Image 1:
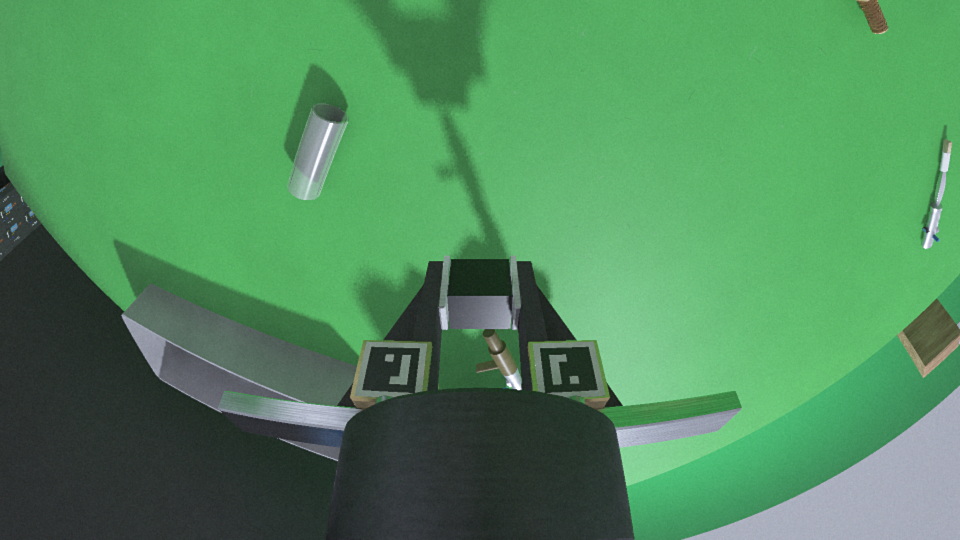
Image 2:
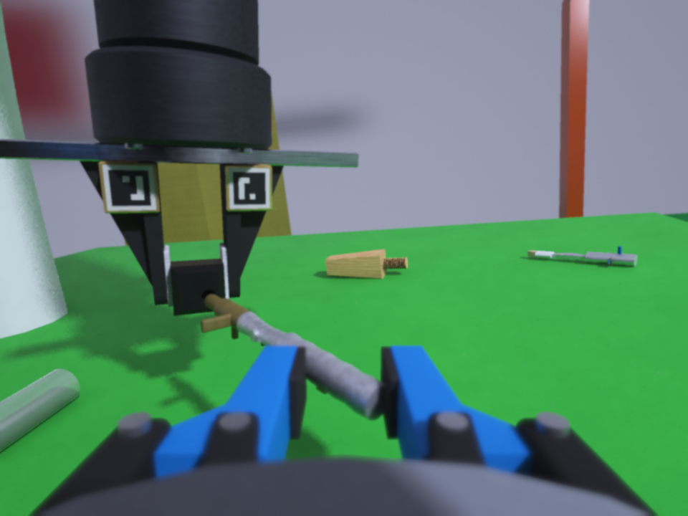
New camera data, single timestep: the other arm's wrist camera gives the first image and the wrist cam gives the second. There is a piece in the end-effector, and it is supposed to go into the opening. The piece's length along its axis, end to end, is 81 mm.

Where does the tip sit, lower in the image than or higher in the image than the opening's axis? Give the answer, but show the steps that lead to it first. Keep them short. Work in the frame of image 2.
Tip at (210, 300), opening at (208, 296)
Gap along the axis ≈ 10.6 mm
Pushed straight in, it lands at (208, 293)
Its miss has a component of 2.9 px toward the top of the picture
Scale that way ≈ 2.57 px/mm
Offset = 2.9 / 2.57 = 1.1 mm
Final answer: Higher

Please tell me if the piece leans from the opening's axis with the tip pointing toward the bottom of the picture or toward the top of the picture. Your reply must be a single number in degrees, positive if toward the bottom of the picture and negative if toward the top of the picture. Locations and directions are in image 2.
-5

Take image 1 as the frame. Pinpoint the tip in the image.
(488, 332)

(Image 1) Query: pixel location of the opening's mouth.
(489, 308)

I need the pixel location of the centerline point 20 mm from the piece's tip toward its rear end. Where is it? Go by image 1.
(504, 361)

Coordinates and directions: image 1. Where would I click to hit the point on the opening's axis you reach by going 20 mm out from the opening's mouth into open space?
(488, 347)

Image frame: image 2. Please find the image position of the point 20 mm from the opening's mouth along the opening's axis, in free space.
(213, 310)

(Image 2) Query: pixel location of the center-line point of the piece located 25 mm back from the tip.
(246, 322)

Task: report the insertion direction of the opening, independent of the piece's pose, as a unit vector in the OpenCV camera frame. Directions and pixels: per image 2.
[-0.38, -0.16, 0.91]

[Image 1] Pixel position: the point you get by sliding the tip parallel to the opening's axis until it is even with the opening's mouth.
(489, 310)
